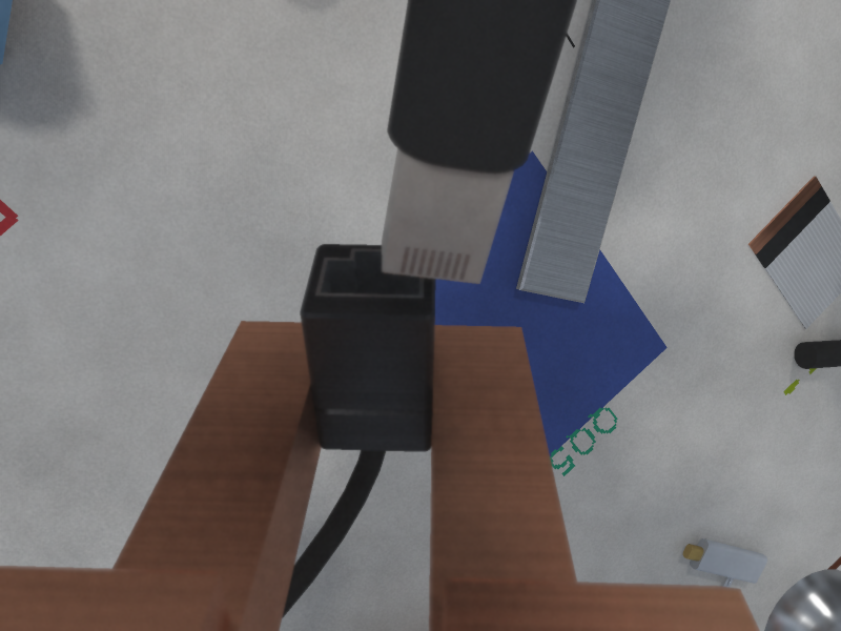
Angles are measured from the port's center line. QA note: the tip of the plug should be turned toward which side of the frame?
Right
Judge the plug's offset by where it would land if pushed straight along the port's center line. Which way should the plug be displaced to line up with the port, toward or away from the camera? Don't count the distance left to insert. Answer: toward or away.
away
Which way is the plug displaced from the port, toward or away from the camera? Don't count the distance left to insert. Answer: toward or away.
toward
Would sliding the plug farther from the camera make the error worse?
No
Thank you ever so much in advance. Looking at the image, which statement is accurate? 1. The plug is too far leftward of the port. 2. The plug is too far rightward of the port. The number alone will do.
2
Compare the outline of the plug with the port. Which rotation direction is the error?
Counterclockwise
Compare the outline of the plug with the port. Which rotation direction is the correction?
Clockwise
